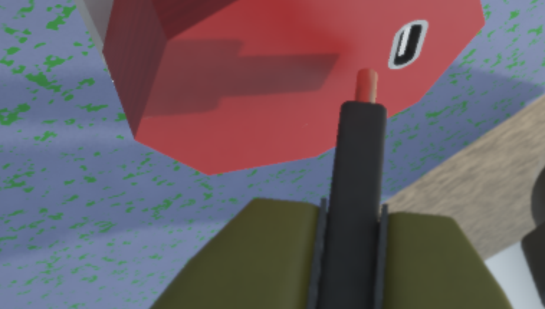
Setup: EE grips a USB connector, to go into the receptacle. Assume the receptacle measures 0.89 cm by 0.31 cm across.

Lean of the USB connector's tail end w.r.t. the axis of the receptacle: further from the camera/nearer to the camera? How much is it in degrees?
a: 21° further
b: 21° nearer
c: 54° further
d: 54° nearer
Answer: b

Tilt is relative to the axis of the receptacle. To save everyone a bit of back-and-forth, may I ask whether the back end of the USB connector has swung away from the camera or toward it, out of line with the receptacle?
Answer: Toward

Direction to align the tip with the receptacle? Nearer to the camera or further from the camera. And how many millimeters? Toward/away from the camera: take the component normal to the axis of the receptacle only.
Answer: 0.0 mm

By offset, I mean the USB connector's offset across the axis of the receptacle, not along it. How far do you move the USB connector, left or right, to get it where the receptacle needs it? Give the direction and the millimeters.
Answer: 7.1 mm right

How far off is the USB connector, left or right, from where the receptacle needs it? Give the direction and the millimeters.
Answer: 7.1 mm left

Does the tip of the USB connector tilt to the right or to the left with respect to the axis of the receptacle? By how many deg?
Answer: Right, 23°

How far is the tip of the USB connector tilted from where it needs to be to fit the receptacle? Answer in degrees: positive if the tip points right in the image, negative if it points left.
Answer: +23°
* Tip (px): (365, 89)
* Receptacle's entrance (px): (407, 45)
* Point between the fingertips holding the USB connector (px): (351, 235)
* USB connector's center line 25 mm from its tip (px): (348, 269)
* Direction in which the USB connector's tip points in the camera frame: [0.07, -0.85, 0.52]
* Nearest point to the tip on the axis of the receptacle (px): (416, 62)
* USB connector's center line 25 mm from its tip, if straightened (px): (453, 267)
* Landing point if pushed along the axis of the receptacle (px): (357, 72)
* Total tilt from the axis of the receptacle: 31°
